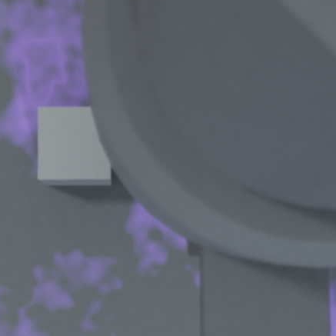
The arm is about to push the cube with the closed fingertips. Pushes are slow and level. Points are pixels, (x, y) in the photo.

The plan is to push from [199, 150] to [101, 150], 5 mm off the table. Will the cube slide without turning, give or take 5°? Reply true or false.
true
